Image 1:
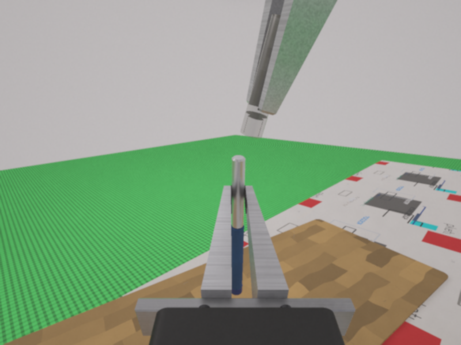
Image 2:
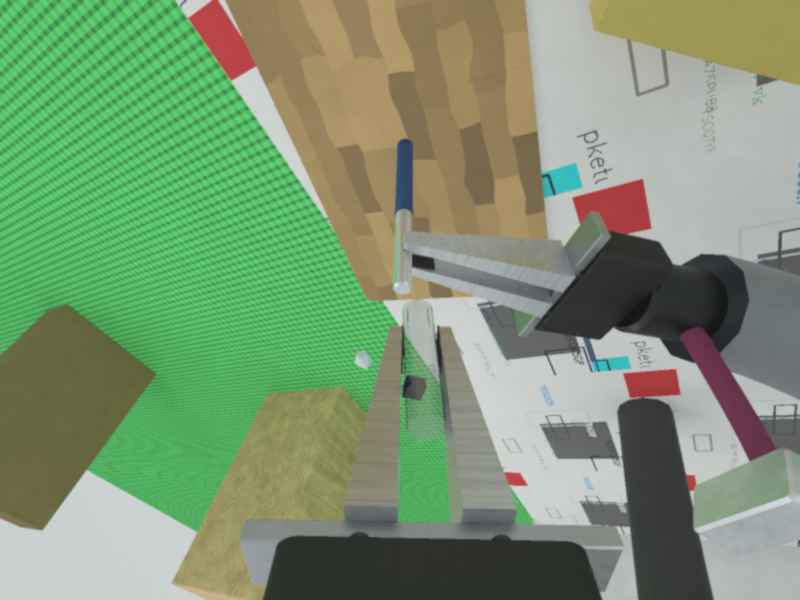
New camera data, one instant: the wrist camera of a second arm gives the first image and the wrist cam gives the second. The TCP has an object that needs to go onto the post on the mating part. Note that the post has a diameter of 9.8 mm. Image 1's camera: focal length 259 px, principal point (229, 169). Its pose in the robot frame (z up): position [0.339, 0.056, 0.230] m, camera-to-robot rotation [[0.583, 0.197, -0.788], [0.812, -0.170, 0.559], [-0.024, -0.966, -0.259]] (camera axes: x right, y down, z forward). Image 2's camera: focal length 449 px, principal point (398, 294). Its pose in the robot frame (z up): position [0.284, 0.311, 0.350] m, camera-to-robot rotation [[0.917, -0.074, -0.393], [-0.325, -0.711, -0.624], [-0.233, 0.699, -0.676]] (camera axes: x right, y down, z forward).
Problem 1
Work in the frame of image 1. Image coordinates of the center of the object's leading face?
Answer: (251, 134)
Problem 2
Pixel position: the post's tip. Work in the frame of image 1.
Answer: (238, 157)
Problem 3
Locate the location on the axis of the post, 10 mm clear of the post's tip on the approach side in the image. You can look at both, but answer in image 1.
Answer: (238, 144)
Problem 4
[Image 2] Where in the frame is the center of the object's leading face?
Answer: (417, 311)
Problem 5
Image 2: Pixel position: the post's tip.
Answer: (402, 289)
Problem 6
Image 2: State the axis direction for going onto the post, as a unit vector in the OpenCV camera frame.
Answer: [0.02, -0.74, 0.67]
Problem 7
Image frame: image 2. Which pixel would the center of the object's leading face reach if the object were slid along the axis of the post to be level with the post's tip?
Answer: (417, 281)
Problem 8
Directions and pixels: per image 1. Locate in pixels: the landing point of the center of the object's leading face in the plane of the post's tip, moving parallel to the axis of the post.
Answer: (249, 160)
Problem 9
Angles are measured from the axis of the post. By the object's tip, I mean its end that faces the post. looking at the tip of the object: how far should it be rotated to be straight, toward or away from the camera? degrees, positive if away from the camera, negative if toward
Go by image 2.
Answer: -14°
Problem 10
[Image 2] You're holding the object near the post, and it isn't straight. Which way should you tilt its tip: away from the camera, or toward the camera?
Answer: toward
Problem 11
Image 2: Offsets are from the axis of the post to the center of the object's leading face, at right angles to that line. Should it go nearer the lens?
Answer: No
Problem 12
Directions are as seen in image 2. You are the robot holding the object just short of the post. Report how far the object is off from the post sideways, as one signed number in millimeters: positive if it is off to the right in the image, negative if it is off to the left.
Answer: +7 mm
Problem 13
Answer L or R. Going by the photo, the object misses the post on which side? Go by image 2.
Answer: R
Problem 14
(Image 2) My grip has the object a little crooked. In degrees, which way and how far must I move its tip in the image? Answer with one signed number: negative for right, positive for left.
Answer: -2°
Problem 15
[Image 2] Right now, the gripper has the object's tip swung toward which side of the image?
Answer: Left
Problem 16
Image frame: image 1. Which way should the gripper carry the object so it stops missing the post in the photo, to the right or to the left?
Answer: It should carry it to the left.
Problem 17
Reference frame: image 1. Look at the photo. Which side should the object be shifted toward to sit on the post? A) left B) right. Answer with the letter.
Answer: A
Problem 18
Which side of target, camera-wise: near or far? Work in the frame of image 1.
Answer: Near.
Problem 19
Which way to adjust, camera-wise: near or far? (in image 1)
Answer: Far.
